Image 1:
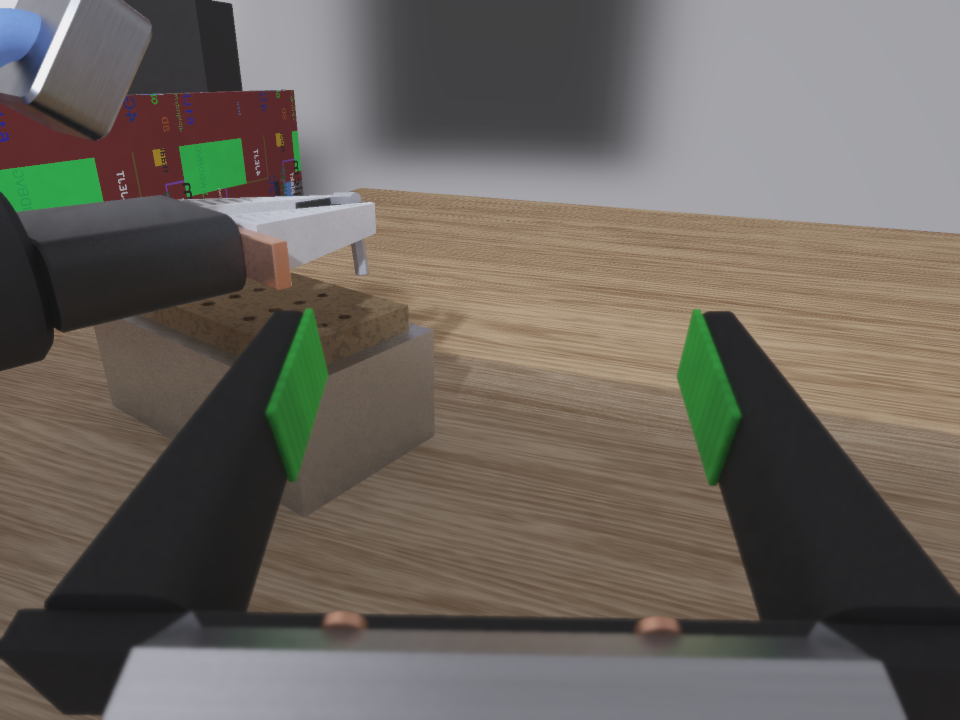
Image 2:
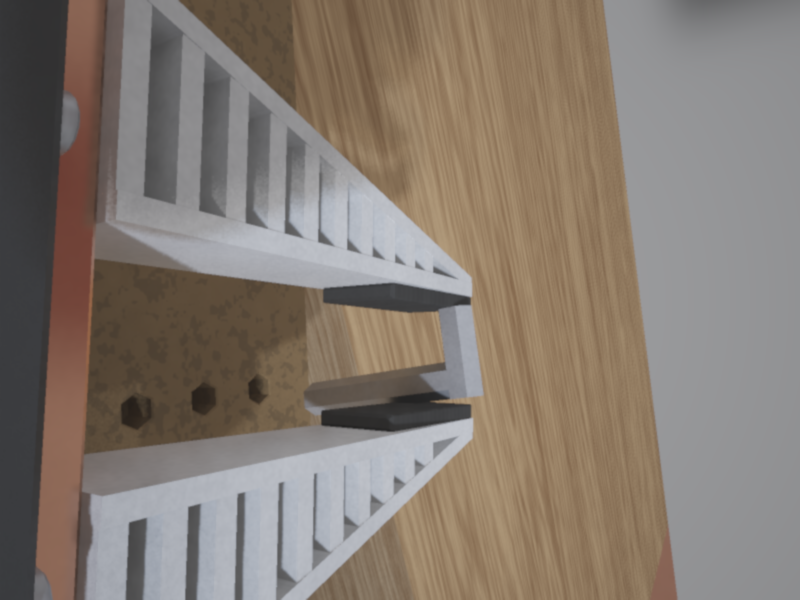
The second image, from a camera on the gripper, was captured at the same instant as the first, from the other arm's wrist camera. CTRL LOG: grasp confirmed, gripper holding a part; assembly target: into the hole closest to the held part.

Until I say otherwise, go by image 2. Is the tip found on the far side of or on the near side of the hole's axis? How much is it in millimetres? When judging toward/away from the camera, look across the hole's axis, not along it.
near side, 3 mm

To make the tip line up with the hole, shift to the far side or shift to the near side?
far side

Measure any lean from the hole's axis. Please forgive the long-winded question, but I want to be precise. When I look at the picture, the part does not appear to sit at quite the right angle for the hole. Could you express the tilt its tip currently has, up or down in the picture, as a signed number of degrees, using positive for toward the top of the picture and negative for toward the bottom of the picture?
-8°

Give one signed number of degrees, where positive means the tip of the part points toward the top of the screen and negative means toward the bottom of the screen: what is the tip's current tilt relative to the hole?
-8

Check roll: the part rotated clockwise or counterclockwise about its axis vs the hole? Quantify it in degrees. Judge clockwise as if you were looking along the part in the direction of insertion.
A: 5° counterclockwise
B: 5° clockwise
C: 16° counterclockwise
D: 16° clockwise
B
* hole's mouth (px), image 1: [367, 308]
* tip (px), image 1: [362, 274]
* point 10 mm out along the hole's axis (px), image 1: [366, 288]
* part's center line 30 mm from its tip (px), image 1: [352, 209]
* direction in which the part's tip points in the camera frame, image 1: [0.09, 0.94, 0.32]
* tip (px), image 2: [312, 399]
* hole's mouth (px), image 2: [259, 388]
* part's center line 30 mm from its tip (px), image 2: [440, 381]
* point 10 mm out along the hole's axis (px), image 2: [292, 390]
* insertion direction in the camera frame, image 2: [-0.84, 0.05, 0.55]
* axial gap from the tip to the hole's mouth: 18 mm
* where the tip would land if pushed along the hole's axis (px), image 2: [249, 395]
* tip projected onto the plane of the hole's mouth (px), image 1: [364, 310]

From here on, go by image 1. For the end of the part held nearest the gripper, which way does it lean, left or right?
left

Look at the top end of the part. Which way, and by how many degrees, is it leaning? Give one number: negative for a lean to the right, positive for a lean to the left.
+5°
